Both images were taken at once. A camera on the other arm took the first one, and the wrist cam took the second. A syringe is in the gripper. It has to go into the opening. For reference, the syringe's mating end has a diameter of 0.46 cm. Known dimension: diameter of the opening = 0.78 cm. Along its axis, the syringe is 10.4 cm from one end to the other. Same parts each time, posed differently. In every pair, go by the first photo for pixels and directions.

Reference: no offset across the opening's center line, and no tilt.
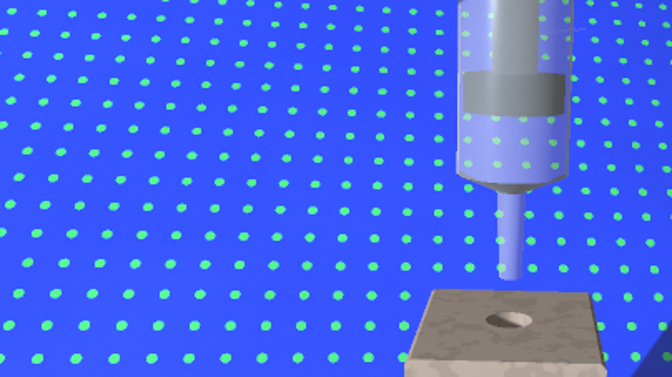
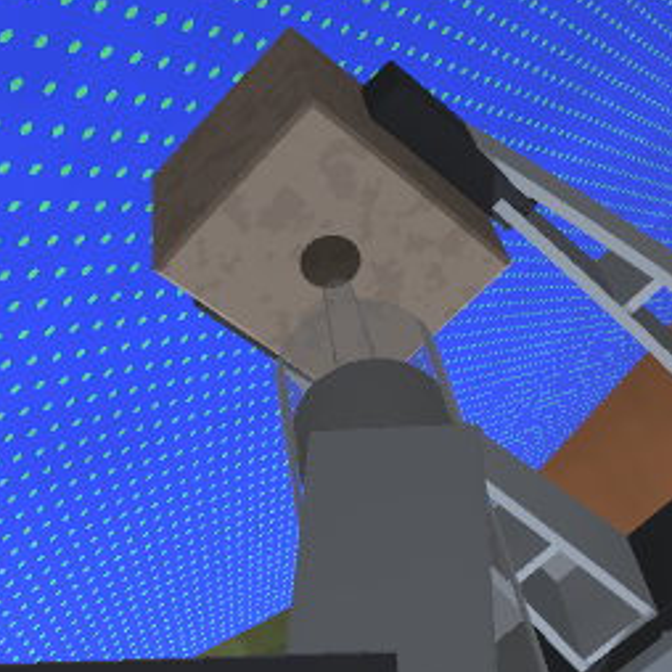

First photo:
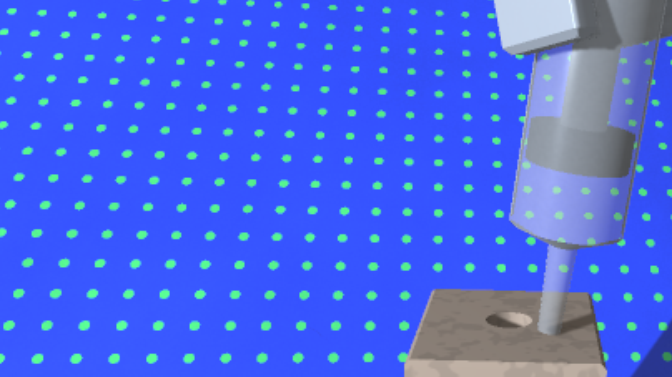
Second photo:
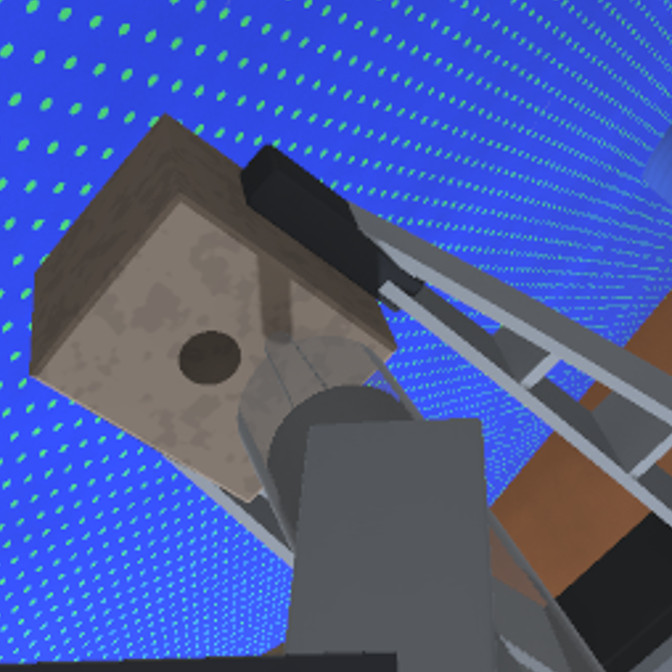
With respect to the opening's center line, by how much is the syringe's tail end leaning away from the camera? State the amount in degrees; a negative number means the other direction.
-2
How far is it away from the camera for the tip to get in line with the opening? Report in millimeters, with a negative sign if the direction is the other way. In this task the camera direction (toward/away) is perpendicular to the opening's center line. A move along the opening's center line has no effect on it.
+5.5
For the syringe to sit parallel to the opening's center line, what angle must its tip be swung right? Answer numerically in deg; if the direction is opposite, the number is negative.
+7
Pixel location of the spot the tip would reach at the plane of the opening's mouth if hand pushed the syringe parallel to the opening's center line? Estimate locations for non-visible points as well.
(548, 332)

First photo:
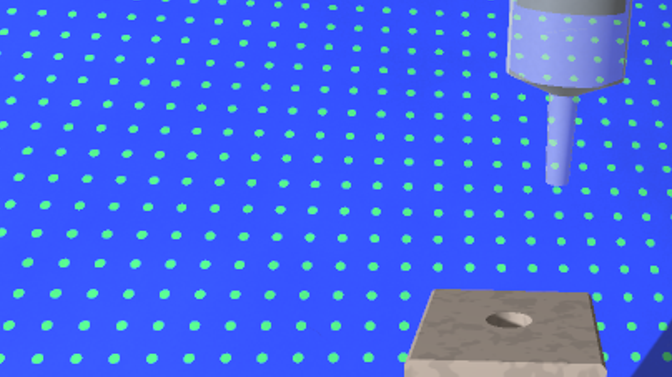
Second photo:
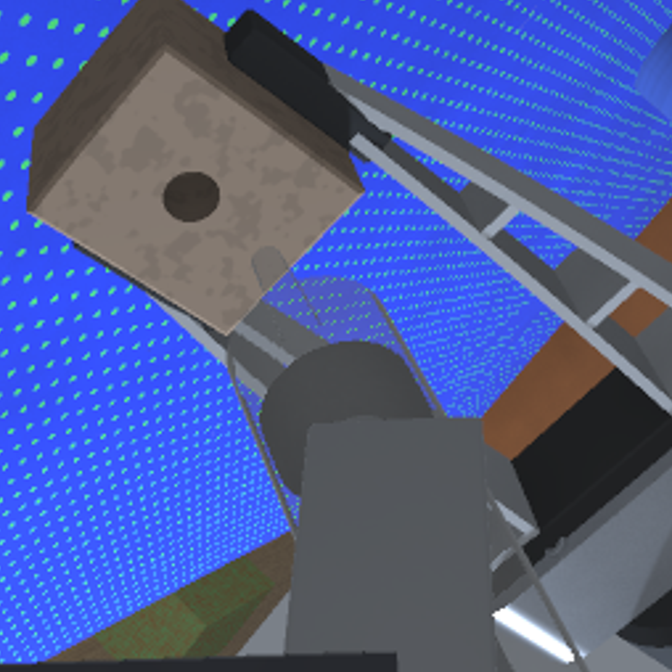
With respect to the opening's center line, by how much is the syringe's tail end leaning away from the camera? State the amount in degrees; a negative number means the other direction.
-8
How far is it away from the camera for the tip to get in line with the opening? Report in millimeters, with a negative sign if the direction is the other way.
+3.1
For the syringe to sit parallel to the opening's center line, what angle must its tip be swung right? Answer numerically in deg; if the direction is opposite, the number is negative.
+2
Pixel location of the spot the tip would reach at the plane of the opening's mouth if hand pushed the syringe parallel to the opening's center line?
(552, 327)

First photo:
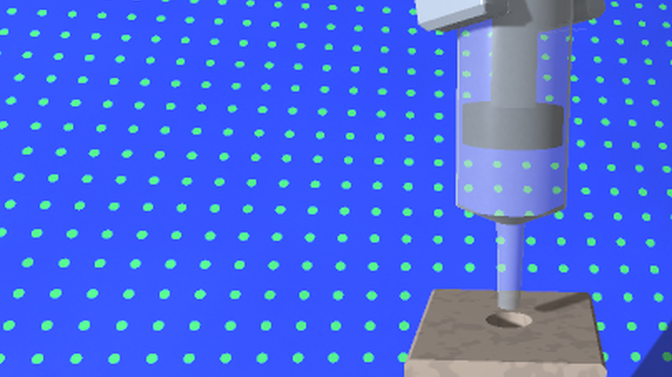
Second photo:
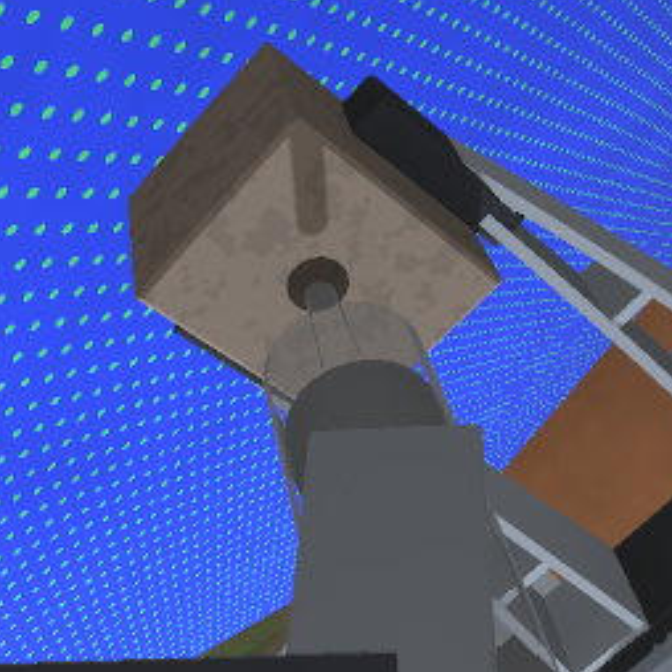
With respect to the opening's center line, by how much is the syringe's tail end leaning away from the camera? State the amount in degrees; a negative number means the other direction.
0
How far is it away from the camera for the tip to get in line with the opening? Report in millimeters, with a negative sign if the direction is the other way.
-0.1
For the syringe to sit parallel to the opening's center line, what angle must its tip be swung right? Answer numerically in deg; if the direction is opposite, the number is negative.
0
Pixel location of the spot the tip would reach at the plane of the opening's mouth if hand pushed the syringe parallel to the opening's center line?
(508, 319)

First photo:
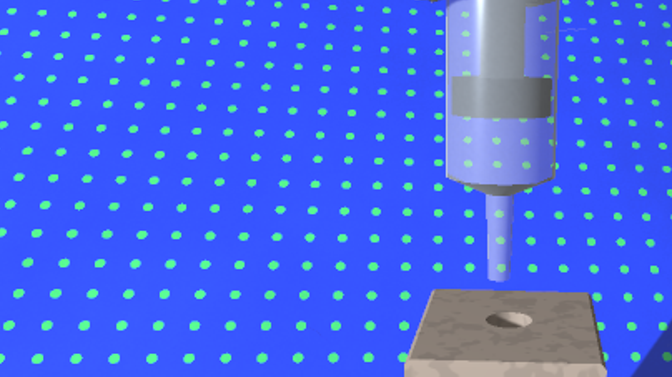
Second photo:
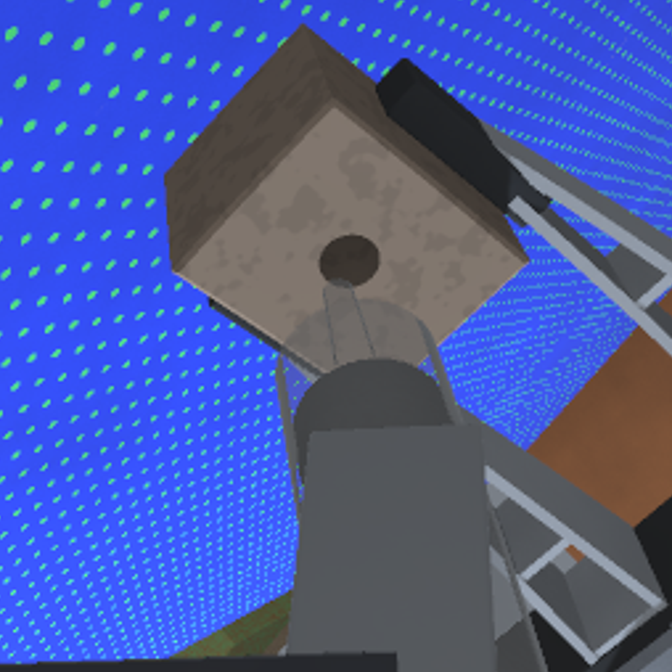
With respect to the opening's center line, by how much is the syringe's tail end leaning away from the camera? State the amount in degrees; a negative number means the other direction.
+1
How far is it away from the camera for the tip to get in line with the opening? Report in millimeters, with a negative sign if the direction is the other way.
-1.7
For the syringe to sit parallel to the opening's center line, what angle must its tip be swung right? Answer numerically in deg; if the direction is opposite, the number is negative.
0
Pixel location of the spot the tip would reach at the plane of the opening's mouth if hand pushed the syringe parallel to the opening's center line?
(498, 316)
